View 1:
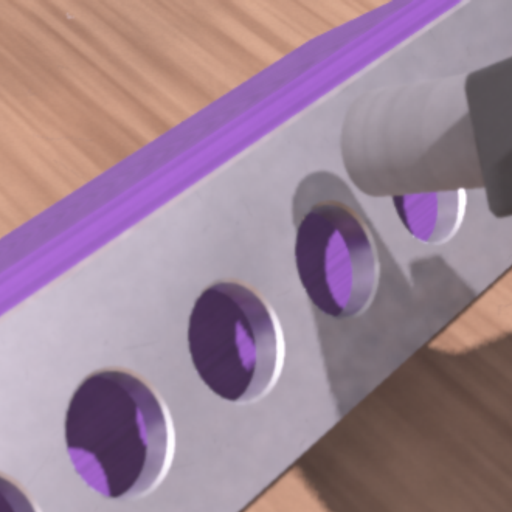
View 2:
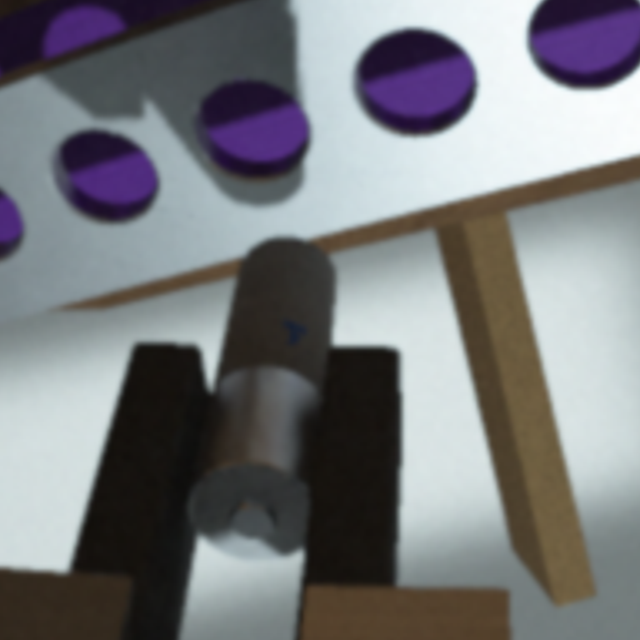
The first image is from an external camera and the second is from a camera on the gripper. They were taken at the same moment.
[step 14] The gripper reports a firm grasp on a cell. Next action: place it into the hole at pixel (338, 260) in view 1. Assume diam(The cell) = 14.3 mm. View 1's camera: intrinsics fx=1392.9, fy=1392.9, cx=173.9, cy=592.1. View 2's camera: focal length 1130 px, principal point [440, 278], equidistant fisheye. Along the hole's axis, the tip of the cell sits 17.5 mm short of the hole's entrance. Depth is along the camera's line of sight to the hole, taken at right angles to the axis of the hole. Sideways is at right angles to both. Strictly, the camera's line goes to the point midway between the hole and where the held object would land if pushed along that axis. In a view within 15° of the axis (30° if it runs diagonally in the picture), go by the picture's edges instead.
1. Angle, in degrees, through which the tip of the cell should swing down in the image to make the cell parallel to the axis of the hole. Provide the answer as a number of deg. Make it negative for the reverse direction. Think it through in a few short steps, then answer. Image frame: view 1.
Tip at [375, 144]
10 mm back along its center line: [429, 137]
If it were straight, that would be at [430, 123]
The difference has a component of 12.8 px down in the image
At about 7.76 px/mm, that's 12.8 / 7.76 = 1.6 mm
Its tail end leans asin(1.6 / 10) = 9° that way, so its tip points up in the image
=> 9

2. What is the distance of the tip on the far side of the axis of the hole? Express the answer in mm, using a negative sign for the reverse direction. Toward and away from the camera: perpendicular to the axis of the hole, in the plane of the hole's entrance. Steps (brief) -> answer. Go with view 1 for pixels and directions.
View 1: tip at [375, 144], hole at [338, 260]
View 2: tip at [287, 279], hole at [250, 132]
Let g be the gap along the axis, d the offset away from view 1's camera, and s the offset downward in view 1
s ≈ -14.0 mm
In view 1 it looks 8.9 mm out along the axis: 0.73 g + 0.68 d + 0.03 s = 8.9
In view 2 it looks 10.4 mm across the axis (right is positive): -0.92 d - 0.4 s = 10.4
Solving: g = 17.6 mm, d = -5.2 mm
=> -5.2

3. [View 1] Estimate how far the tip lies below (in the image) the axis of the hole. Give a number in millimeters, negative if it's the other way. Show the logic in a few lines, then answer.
Tip at [375, 144], hole at [338, 260]
Gap along the axis ≈ 17.5 mm
Pushed straight in, it lands at [288, 176]
Its miss has a component of 95.4 px up in the image
Scale that way ≈ 6.8 px/mm
Offset = 95.4 / 6.8 = 14.0 mm
=> -14.0
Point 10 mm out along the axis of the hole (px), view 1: [386, 246]
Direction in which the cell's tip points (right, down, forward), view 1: [-0.62, -0.15, 0.77]
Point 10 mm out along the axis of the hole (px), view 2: [240, 170]
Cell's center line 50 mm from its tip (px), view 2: [253, 515]
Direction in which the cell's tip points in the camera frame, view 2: [-0.04, -0.49, 0.87]
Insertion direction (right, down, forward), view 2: [0.01, -0.63, 0.77]
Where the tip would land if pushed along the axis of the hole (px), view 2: [300, 206]
